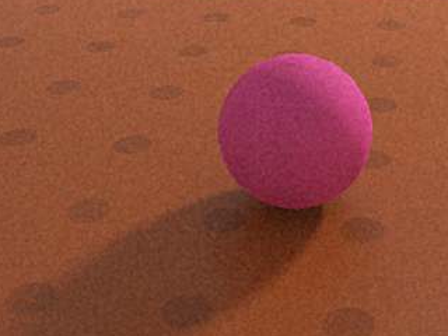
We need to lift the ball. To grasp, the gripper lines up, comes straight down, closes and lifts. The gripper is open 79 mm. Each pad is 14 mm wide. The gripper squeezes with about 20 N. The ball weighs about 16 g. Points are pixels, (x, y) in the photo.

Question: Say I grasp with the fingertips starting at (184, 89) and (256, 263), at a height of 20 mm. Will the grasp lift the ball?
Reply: No.
